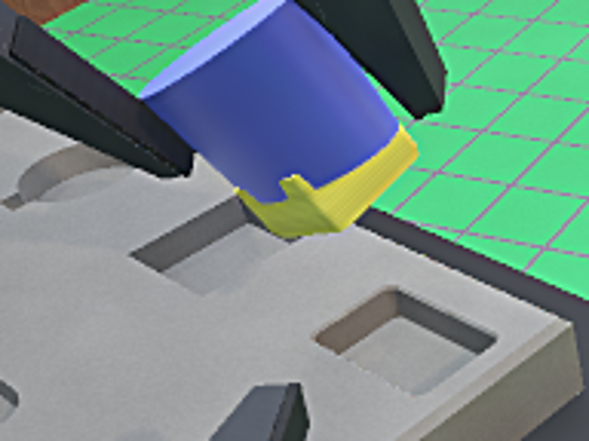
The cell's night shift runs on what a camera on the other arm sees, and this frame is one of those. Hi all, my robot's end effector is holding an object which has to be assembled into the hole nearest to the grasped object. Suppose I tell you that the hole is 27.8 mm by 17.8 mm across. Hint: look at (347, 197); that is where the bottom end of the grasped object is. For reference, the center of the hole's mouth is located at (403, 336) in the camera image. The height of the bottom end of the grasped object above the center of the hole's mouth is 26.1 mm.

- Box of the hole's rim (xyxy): [308, 283, 500, 396]
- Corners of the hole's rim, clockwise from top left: (308, 336), (389, 283), (500, 337), (418, 396)
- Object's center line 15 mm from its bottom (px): (276, 116)
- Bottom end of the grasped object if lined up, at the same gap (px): (361, 198)
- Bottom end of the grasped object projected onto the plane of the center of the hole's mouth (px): (390, 335)
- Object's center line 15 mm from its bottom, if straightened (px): (319, 104)
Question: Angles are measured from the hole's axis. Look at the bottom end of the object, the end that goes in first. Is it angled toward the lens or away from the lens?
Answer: toward
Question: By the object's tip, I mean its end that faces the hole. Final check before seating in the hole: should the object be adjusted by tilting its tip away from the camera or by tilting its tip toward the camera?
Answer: It should be adjusted by tilting its tip 15° away from the camera.
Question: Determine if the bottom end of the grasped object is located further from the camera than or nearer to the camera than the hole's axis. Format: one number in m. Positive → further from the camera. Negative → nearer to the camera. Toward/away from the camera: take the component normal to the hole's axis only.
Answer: 0.001
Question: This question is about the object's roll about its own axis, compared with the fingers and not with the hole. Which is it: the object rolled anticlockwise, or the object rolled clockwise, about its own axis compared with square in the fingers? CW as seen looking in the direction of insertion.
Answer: Clockwise
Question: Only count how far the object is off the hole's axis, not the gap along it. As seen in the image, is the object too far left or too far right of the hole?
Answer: Too far left
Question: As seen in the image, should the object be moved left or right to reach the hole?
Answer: Right
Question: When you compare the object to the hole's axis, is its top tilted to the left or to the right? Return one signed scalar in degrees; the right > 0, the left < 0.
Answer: -25
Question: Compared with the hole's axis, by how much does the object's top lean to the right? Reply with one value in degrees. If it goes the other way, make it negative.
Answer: -25
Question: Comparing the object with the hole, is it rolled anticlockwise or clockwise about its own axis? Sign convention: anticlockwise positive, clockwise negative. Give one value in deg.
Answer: -3
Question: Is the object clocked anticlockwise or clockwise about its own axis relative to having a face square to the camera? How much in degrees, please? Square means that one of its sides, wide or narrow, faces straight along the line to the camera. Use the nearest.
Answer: 19° anticlockwise
